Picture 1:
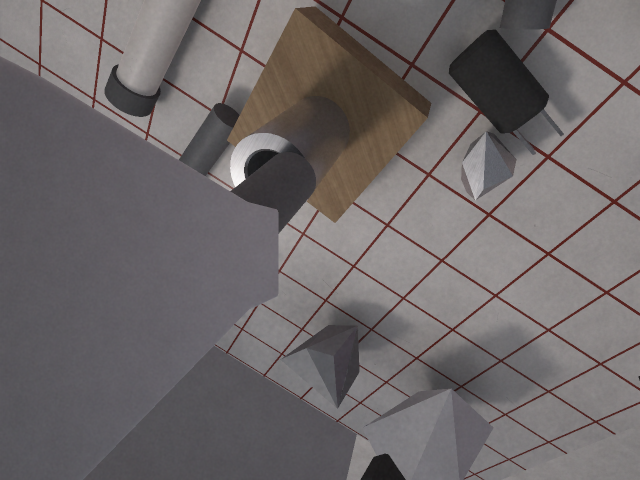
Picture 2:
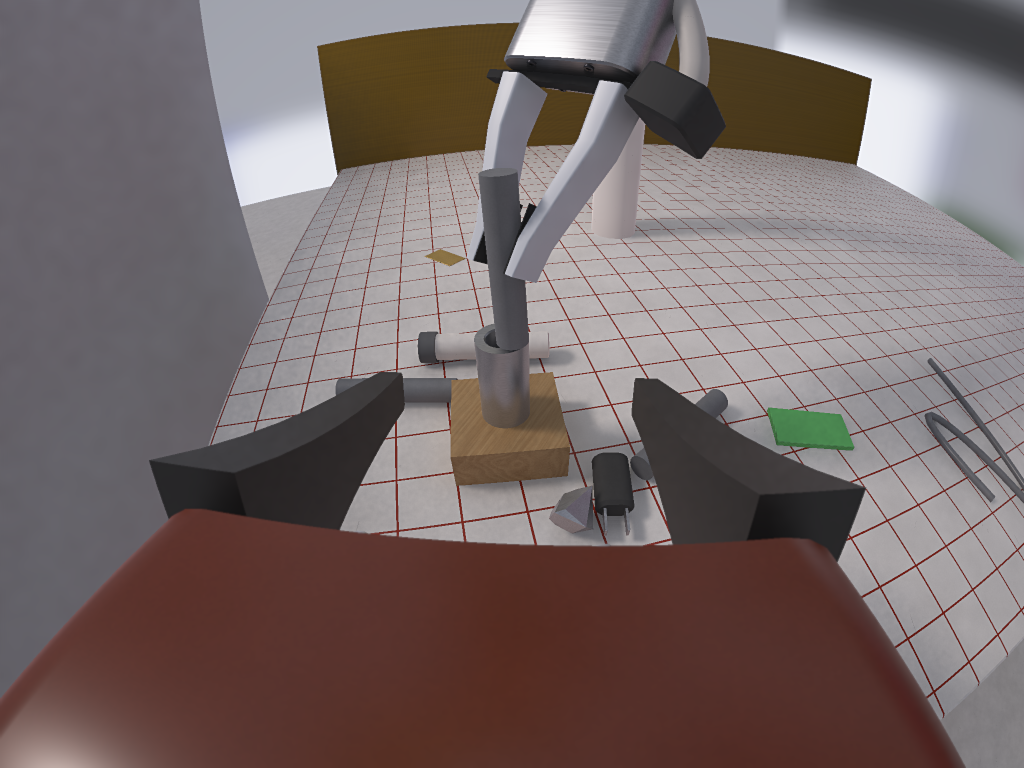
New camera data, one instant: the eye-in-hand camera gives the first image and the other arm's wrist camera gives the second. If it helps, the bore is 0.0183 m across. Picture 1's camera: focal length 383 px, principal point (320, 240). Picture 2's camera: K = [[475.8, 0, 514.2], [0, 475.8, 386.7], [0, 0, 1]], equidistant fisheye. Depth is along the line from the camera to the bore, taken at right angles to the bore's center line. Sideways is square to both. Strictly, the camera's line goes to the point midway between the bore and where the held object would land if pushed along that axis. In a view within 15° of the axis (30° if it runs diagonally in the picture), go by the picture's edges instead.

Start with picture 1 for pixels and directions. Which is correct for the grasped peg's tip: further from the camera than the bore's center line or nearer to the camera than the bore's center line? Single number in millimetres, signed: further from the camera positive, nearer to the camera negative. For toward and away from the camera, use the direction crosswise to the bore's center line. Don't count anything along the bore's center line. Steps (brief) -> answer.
Picture 1: tip at (291, 177), bore at (270, 176)
Picture 2: tip at (512, 341), bore at (501, 337)
Let g be the gap along the axis, d the offset away from picture 1's camera, and s the offset to the right in picture 1
s ≈ 5.4 mm
In picture 1 it looks -5.0 mm out along the axis: 0.55 g + 0.83 d - 0.03 s = -5.0
In picture 2 it looks -2.3 mm out along the axis: 0.82 g + 0.07 d - 0.57 s = -2.3
Solving: g = 1.5 mm, d = -6.8 mm
=> -6.8
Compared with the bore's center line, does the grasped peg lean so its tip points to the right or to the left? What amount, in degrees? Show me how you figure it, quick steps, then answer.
Tip at (291, 177)
10 mm back along its center line: (278, 189)
If it were straight, that would be at (280, 189)
The difference has a component of 1.0 px to the left
At about 3.17 px/mm, that's 1.0 / 3.17 = 0.3 mm
Its tail end leans asin(0.3 / 10) = 2° that way, so its tip points to the right
=> Right, 2 deg
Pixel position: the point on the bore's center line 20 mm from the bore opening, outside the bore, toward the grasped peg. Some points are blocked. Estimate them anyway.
(244, 201)
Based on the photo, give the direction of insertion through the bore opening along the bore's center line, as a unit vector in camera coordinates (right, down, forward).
[0.29, -0.52, 0.81]
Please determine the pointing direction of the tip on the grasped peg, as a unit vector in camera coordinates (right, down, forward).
[0.34, -0.51, 0.79]
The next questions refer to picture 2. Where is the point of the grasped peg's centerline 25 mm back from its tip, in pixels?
(509, 301)
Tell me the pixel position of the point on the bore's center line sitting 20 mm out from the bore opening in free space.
(499, 307)
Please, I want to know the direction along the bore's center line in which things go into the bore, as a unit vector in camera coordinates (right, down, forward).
[0.03, 0.76, 0.65]
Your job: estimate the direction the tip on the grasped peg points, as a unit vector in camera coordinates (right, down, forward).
[0.07, 0.78, 0.62]
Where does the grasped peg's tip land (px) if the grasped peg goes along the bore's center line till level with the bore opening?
(512, 343)
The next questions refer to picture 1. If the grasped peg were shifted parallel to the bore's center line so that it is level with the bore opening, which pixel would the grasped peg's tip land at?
(292, 175)
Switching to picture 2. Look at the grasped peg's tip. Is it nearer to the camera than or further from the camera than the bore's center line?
Nearer
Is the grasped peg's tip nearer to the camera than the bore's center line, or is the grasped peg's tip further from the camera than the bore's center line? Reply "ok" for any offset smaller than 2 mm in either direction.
Nearer
